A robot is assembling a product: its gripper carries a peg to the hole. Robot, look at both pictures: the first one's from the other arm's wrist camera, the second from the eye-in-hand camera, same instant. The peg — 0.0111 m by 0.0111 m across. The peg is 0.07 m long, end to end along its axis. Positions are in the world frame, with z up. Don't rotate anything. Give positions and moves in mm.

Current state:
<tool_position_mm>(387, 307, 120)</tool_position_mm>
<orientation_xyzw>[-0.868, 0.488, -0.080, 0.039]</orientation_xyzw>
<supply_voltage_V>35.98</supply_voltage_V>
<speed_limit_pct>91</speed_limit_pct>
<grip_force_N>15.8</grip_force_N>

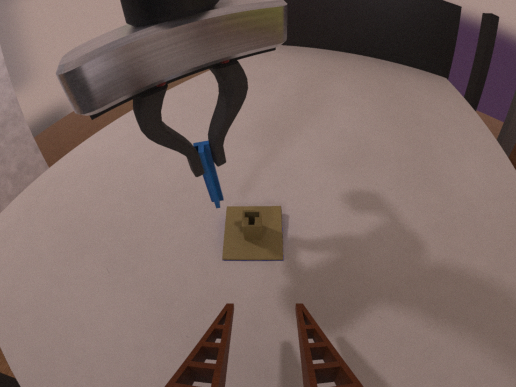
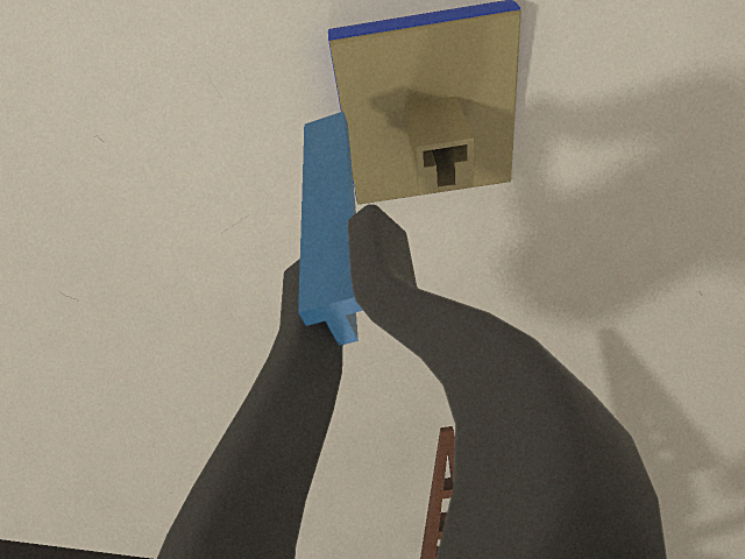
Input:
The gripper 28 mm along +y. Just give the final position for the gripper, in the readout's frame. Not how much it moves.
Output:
(387, 335, 120)
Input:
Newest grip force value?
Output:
15.8 N
